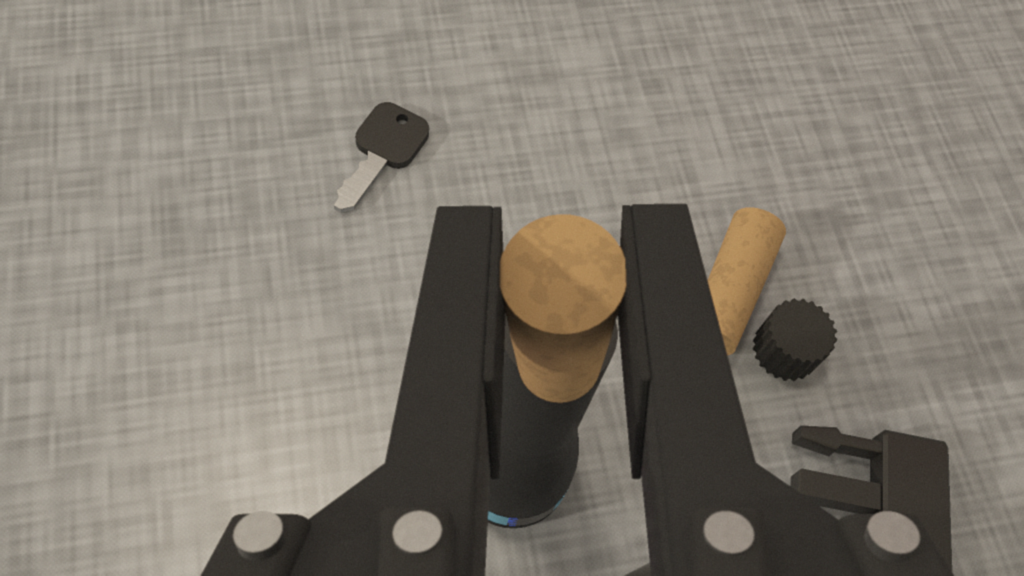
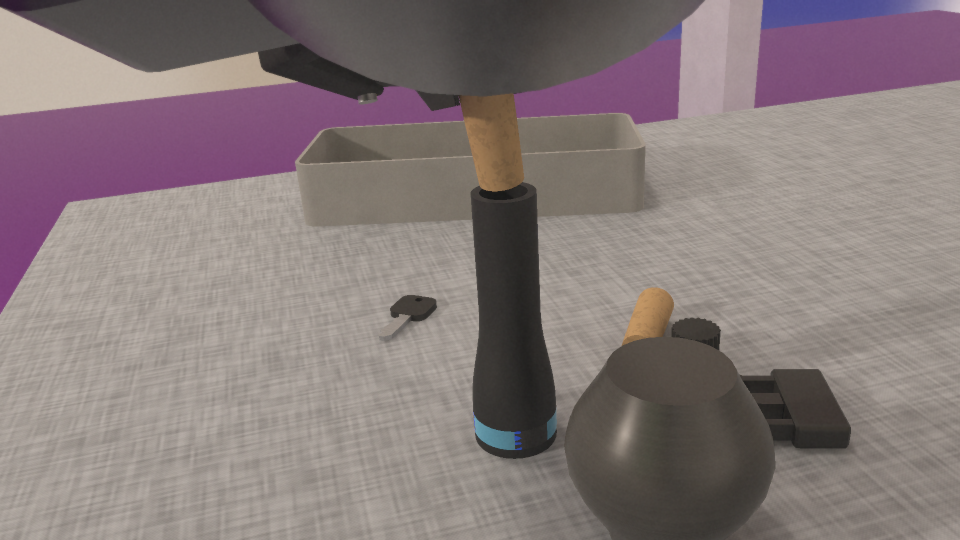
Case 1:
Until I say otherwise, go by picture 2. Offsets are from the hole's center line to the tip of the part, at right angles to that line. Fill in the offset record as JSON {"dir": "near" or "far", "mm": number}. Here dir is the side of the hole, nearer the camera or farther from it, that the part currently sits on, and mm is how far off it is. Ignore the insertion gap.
{"dir": "near", "mm": 9.4}

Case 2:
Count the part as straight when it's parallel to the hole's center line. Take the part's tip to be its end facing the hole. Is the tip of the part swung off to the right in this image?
Yes.

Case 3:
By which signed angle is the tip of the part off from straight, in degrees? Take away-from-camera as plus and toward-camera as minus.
+7°

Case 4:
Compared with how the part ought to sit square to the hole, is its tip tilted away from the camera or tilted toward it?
Away from the camera

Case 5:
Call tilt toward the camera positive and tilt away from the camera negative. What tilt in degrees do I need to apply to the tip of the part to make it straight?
+7°
